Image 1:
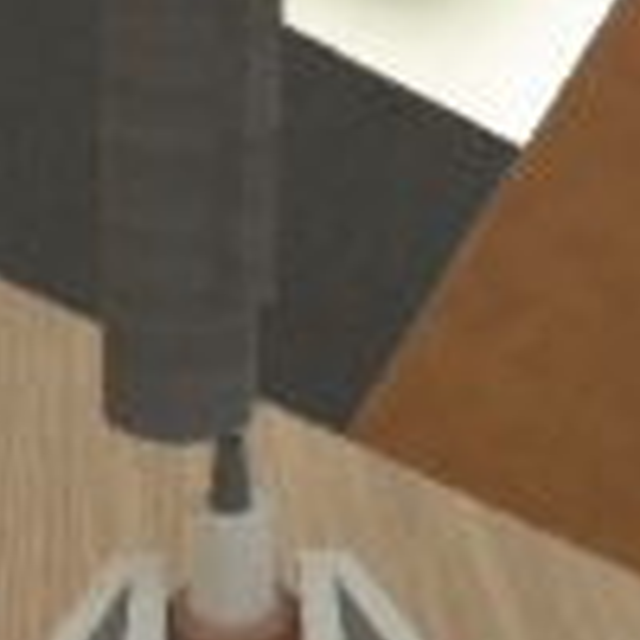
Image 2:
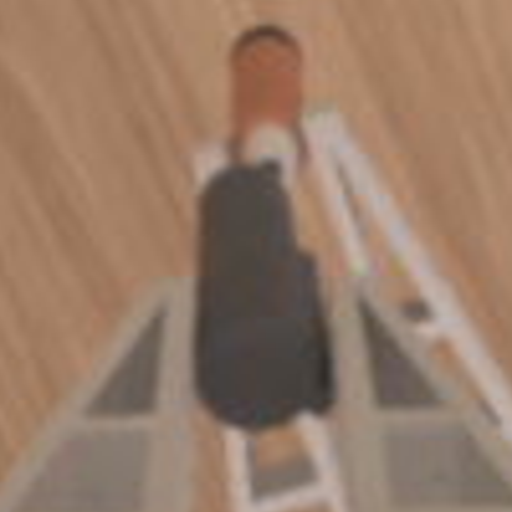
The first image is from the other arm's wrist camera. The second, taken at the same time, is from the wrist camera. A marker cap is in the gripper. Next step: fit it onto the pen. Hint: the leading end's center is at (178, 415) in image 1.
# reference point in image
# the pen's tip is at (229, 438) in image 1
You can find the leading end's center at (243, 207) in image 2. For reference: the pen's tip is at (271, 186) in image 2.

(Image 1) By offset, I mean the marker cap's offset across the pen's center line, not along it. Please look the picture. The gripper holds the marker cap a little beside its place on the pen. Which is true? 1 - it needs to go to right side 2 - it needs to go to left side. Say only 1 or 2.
1

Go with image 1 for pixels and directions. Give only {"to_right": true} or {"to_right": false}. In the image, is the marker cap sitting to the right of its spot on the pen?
{"to_right": false}

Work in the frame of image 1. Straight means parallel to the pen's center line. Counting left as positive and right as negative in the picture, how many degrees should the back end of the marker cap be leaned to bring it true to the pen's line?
3°

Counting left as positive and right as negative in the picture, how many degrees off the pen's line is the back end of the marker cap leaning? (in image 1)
-3°

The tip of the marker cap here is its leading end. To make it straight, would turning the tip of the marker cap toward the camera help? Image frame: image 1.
No

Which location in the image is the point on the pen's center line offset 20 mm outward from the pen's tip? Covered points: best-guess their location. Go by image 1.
(223, 165)

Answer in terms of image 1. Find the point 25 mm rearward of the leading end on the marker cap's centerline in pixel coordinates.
(184, 58)

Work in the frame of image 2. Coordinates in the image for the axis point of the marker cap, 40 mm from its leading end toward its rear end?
(253, 335)

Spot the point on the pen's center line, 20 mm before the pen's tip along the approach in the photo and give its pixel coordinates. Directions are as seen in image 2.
(274, 253)

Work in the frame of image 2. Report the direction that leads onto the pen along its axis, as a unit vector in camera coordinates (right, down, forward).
[-0.01, -0.26, 0.97]

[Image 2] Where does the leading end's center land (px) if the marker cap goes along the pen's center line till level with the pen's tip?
(243, 201)

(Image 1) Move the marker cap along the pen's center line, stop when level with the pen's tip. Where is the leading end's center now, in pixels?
(179, 443)

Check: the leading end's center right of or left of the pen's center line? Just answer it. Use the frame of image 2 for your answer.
left
